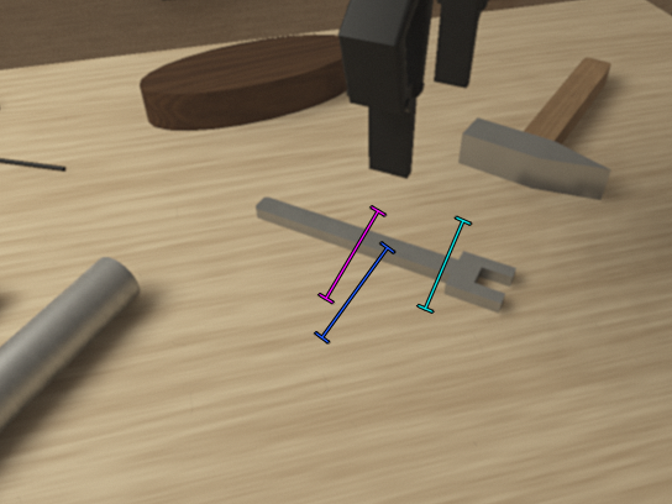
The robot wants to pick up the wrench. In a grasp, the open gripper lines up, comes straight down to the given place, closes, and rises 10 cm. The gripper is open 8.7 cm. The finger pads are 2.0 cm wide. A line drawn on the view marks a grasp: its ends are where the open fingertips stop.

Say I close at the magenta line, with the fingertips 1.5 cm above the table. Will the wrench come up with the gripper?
No.
